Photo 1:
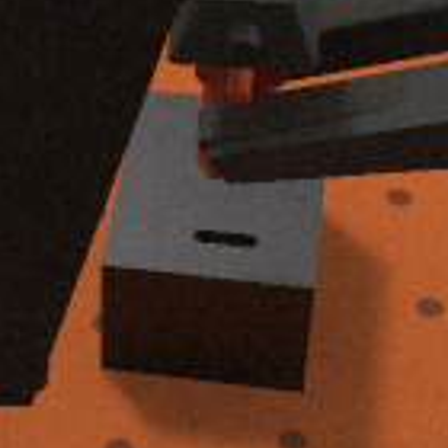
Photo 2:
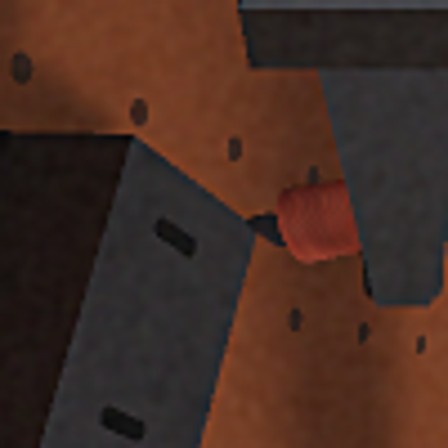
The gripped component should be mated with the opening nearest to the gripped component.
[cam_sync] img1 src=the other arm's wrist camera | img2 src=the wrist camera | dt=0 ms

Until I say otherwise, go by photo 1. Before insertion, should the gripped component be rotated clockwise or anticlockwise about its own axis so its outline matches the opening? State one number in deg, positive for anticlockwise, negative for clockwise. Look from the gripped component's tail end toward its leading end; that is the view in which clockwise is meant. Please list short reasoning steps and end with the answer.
Across its leading end, its midline runs from (208, 174) to (262, 177)
Matched to the opening, that would run from (208, 172) to (262, 178)
So it's rolled about 3° anticlockwise
=> -3
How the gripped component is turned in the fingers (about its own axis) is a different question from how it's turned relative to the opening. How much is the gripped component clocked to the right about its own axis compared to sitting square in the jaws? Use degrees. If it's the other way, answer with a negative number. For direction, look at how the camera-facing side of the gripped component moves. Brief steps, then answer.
Across its leading end, its midline runs from (208, 174) to (262, 177)
Square in the fingers, that would run from (208, 173) to (262, 178)
So it's rolled about 2° to the right
=> 2
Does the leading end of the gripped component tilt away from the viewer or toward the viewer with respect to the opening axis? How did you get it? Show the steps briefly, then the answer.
If it were straight, the gripped component would be seen about 48° from end-on
It's seen about 35° from end-on
Its tail end leans 48 - 35 = 13° toward the viewer, so its leading end points away from the viewer
=> Away
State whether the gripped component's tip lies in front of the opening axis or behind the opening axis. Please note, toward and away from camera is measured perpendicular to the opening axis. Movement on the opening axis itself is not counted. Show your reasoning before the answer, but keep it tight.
Photo 1: leading end at (235, 175), opening at (225, 238)
Photo 2: leading end at (263, 232), opening at (176, 237)
Let g be the gap along the axis, d the offset away from photo 1's camera, and s the offset to the right in photo 1
s ≈ 0.9 mm
In photo 1 it looks 9.4 mm out along the axis: 0.72 g + 0.69 d = 9.4
In photo 2 it looks -1.5 mm across the axis (down is positive): 0.96 d - 0.28 s = -1.5
Solving: g = 14.3 mm, d = -1.3 mm
=> In front
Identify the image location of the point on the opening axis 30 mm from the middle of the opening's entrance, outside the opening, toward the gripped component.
(235, 89)
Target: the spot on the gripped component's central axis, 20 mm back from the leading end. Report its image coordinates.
(240, 95)
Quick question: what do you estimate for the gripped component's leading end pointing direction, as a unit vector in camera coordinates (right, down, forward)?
[0.07, 0.57, 0.82]
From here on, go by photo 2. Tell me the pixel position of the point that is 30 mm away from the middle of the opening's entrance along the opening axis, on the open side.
(368, 250)
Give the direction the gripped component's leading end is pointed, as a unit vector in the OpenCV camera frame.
[-0.91, 0.16, 0.39]
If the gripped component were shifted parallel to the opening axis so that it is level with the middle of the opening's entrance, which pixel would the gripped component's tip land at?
(174, 226)
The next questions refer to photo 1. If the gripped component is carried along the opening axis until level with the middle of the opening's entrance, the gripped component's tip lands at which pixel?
(230, 244)
